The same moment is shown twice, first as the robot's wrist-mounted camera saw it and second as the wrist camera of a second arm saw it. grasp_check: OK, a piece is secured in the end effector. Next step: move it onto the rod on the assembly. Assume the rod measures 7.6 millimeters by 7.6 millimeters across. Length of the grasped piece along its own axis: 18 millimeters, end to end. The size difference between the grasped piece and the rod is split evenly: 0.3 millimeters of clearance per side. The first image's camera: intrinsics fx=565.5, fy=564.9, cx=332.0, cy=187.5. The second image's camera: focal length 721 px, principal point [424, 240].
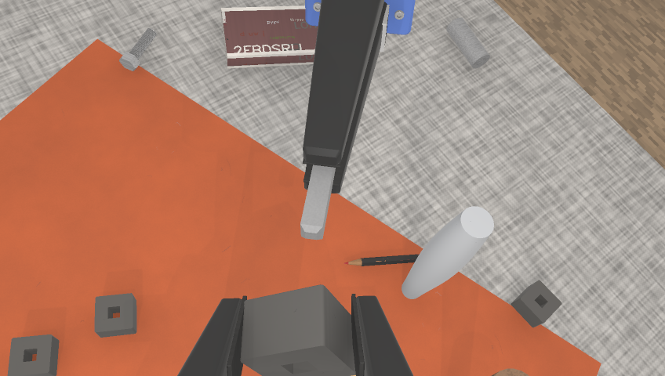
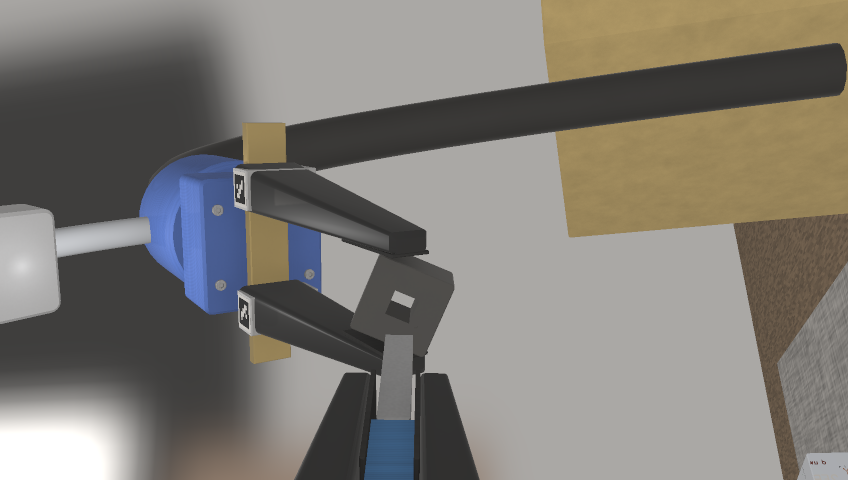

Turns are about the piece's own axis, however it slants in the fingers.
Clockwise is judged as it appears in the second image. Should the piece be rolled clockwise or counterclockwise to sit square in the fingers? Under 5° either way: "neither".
counterclockwise
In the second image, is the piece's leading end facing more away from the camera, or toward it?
toward
